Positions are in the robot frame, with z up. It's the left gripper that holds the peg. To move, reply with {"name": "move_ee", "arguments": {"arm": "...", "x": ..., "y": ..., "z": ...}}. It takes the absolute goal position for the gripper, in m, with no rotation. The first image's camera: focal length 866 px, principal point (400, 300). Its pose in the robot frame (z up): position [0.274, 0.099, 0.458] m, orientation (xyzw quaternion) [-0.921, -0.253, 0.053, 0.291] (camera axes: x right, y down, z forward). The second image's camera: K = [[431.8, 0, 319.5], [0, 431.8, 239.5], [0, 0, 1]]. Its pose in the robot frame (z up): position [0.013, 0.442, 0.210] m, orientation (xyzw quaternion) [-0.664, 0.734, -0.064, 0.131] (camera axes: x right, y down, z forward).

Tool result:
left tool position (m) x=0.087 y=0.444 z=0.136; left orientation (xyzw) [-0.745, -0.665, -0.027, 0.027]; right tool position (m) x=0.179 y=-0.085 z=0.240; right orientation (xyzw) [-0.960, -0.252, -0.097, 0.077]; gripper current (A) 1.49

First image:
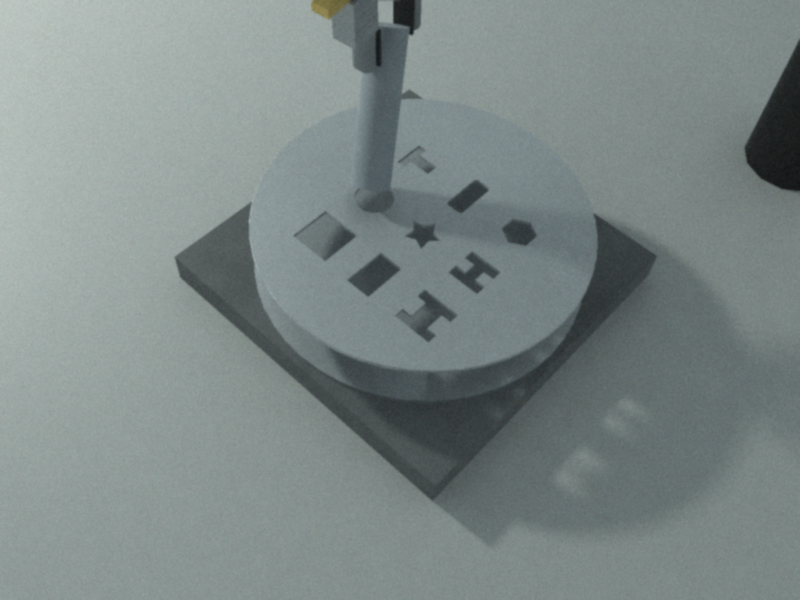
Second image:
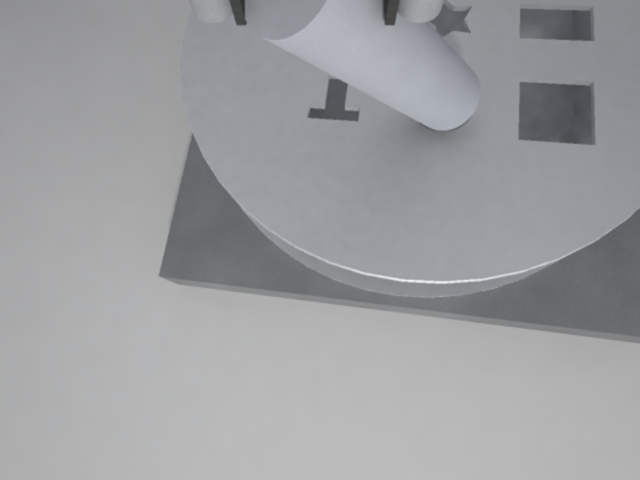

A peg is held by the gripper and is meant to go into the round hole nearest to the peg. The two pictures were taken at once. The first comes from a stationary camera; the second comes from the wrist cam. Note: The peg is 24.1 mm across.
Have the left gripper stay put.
{"name": "move_ee", "arguments": {"arm": "left", "x": 0.087, "y": 0.444, "z": 0.136}}
